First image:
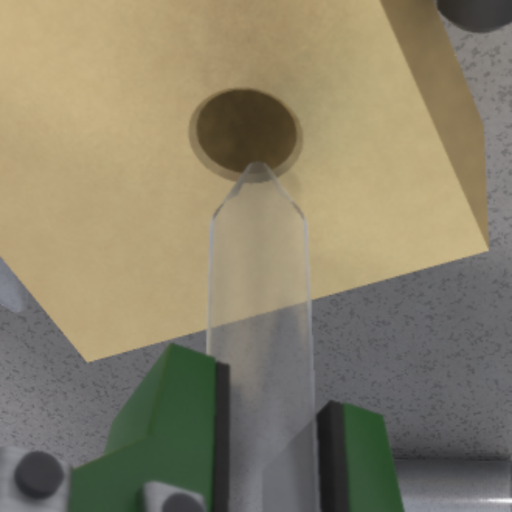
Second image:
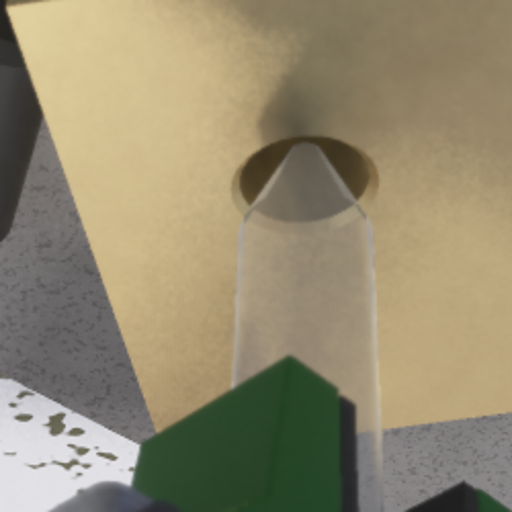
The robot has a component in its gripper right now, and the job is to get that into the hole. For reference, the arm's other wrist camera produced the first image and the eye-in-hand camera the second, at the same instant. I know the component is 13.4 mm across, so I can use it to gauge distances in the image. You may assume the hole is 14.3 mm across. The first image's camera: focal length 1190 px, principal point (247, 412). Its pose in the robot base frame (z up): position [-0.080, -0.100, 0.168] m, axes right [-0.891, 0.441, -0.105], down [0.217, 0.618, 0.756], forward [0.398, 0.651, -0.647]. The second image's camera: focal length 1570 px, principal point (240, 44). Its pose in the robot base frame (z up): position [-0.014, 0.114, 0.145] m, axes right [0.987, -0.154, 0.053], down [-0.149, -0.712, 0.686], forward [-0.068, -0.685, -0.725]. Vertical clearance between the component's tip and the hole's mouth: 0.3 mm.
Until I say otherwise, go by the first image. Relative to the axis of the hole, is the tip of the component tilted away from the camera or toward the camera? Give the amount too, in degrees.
toward, 2 degrees
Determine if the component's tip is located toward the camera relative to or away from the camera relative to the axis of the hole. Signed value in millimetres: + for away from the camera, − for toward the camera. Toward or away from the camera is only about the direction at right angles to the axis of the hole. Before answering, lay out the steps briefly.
The first image: tip at (257, 170), hole at (245, 137)
The second image: tip at (305, 153), hole at (305, 187)
Let g be the gap along the axis, d the offset away from the first image's camera, and s the offset to the right in the first image
s ≈ 2.5 mm
In the first image it looks 4.3 mm out along the axis: 0.6 g + 0.8 d - 0.01 s = 4.3
In the second image it looks -3.5 mm out along the axis: 0.75 g - 0.57 d - 0.34 s = -3.5
Solving: g = 0.4 mm, d = 5.1 mm
So: 5.1
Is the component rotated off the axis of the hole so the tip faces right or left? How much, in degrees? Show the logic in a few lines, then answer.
Tip at (257, 170)
50 mm back along its center line: (260, 452)
If it were straight, that would be at (215, 438)
The difference has a component of 47.1 px right
At about 8.53 px/mm, that's 47.1 / 8.53 = 5.5 mm
Its back end leans asin(5.5 / 50) = 6° that way, so its tip points left
So: left, 6 degrees
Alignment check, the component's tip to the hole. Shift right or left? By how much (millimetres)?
left, 2.5 mm
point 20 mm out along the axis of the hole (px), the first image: (229, 230)
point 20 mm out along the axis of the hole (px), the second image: (321, 337)
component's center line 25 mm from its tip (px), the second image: (305, 335)
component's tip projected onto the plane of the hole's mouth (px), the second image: (305, 151)
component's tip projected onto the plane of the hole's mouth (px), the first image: (258, 169)
